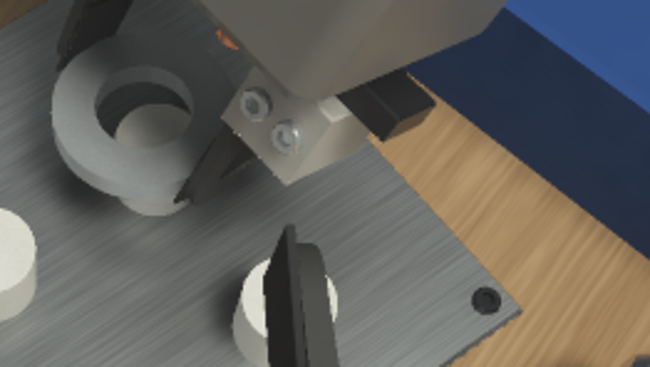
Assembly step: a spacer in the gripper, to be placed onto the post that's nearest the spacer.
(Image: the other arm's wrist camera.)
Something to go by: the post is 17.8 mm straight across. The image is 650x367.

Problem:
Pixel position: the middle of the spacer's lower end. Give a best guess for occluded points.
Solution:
(143, 121)

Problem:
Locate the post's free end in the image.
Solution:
(159, 142)

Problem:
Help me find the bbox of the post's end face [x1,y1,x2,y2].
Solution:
[114, 103, 204, 182]

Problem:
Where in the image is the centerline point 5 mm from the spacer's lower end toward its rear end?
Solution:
(143, 107)

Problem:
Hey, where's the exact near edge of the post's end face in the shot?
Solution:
(154, 182)

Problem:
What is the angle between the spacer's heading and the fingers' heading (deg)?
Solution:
26 deg

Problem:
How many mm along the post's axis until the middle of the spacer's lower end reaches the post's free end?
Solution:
1.6 mm

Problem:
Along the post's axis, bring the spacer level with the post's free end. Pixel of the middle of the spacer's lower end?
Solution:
(143, 125)

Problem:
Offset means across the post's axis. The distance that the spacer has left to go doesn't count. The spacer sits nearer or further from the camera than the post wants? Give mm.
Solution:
Further, 3.3 mm.

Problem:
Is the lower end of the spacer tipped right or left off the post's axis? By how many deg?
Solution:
Right, 3 deg

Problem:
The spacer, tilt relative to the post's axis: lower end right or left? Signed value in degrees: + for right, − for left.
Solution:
3

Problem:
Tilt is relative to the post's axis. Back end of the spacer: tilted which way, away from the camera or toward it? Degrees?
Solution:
Away from the camera, 4°

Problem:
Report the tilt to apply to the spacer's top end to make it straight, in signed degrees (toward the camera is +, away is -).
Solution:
+4°
